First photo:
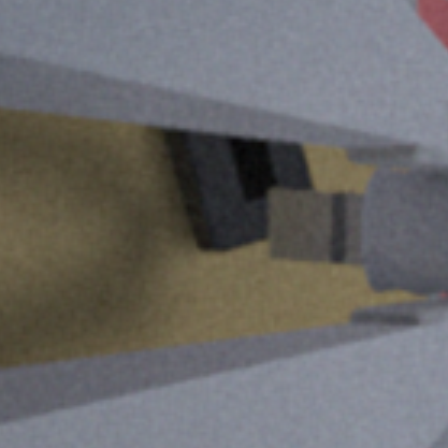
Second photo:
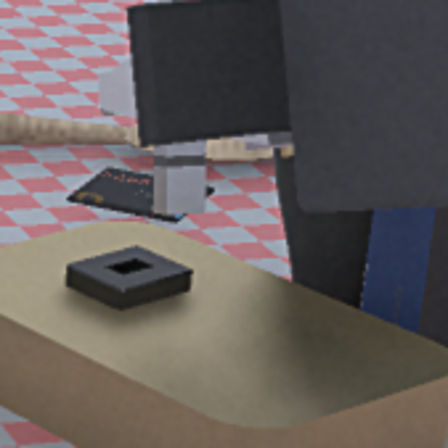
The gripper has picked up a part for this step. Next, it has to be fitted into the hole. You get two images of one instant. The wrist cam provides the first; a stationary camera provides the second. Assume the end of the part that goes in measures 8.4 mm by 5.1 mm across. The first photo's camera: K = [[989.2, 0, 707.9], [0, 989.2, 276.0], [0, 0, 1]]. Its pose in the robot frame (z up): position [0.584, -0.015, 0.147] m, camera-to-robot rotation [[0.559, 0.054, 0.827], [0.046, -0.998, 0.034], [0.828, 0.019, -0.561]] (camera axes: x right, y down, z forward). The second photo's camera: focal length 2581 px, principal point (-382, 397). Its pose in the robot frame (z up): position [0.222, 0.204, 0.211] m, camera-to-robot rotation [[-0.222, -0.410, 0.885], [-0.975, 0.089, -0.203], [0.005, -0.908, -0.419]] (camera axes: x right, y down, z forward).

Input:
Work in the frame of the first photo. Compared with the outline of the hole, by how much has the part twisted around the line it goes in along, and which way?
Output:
Clockwise, 15°.
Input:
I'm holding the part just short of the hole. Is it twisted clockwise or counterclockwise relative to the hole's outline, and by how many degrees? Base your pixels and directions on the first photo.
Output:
Clockwise, 15 degrees.
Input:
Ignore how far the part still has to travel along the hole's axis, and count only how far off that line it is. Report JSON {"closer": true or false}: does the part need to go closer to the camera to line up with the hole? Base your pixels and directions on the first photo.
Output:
{"closer": false}
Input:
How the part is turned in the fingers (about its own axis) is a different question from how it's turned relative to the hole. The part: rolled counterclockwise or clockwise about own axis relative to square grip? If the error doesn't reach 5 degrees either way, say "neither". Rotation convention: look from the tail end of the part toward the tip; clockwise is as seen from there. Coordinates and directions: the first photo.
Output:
neither
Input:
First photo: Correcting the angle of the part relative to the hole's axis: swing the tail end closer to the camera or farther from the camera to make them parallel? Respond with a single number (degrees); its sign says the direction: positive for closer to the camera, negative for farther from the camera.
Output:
15
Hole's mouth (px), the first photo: (254, 166)
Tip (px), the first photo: (283, 223)
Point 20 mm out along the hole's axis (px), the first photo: (348, 159)
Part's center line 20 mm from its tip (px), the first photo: (422, 232)
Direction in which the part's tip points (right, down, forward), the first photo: [-0.95, -0.07, 0.32]
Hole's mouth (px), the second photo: (129, 266)
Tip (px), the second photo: (178, 213)
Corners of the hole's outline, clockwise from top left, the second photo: (103, 266), (136, 258), (155, 266), (122, 275)
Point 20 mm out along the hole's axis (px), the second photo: (138, 170)
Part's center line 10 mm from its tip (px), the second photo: (179, 161)
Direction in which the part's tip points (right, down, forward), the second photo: [0.02, 0.99, 0.16]
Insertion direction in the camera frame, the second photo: [0.00, 0.91, 0.42]
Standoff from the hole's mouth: 11.6 mm
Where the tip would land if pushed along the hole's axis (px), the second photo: (173, 268)
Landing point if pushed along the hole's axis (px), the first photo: (231, 224)
